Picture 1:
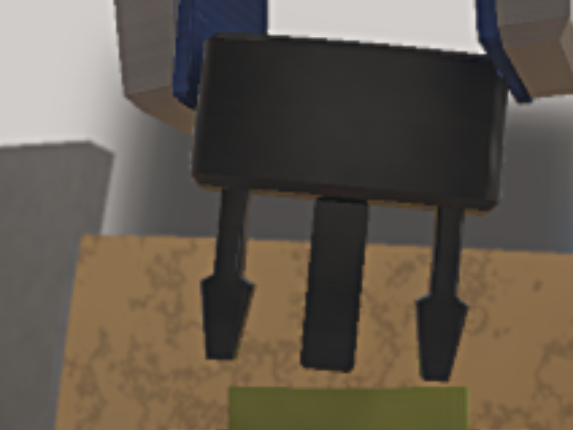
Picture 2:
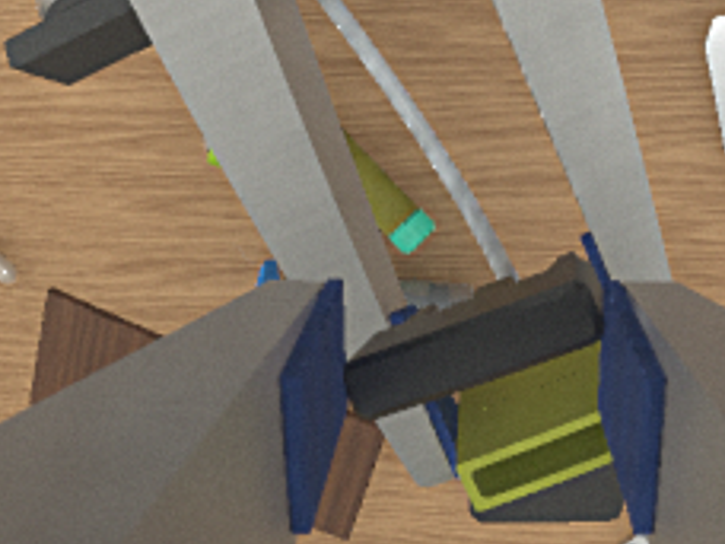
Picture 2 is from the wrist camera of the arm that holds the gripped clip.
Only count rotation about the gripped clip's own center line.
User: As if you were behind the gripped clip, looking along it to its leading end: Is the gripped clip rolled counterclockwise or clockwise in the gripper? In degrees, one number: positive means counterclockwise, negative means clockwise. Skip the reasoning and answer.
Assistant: 22.4

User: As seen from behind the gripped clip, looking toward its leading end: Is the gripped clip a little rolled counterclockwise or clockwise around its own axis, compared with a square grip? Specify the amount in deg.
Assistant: counterclockwise, 22.4°

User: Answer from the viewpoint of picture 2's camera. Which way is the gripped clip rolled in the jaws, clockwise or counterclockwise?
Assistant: counterclockwise
